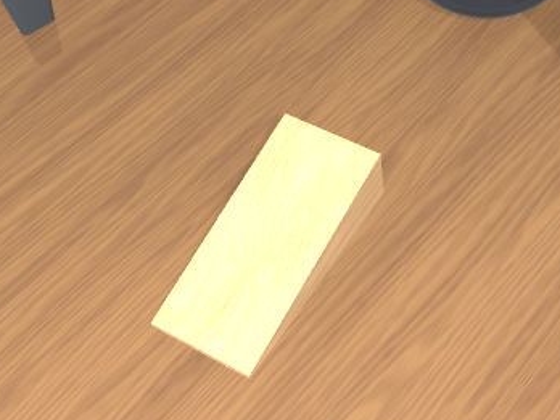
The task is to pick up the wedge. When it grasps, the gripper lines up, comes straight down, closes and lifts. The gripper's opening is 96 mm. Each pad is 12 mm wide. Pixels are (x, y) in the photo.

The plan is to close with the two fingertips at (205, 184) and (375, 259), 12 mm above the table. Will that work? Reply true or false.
true
